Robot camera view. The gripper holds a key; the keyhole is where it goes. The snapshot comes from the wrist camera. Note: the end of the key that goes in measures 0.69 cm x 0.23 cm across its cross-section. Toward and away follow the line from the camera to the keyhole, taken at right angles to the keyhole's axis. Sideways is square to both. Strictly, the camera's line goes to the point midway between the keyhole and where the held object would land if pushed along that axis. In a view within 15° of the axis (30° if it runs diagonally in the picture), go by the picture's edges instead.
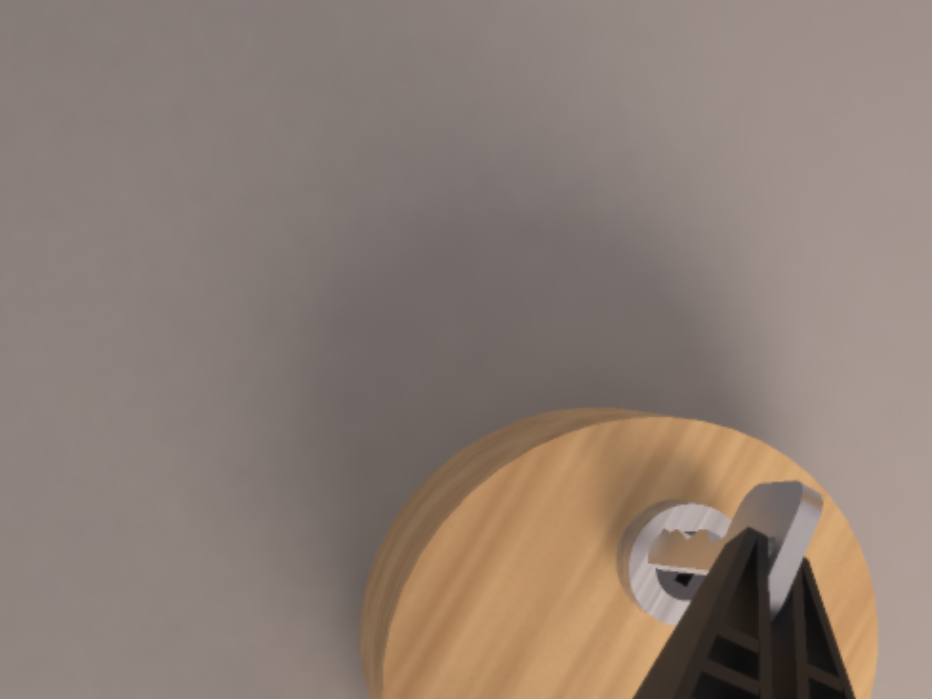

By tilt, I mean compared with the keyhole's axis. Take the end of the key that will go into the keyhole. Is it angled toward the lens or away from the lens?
Away from the lens
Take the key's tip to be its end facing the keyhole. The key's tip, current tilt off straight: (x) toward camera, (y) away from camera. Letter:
y
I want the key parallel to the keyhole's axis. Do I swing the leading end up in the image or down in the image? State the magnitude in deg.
Up, 6.9°
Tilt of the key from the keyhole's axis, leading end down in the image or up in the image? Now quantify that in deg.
Down, 6.9°
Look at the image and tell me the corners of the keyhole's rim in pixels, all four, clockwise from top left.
[694, 545], [706, 552], [686, 587], [674, 580]
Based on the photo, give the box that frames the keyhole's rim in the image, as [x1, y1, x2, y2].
[674, 545, 706, 587]
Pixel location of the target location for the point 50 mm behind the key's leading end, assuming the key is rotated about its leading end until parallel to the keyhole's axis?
[787, 610]
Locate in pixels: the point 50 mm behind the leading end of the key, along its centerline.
[779, 555]
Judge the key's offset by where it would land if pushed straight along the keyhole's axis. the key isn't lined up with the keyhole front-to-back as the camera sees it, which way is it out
forward, toward the camera
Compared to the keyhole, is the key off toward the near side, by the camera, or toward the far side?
Toward the near side, 9 mm.
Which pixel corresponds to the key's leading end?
[657, 548]
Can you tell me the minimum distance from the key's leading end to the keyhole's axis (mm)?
9 mm
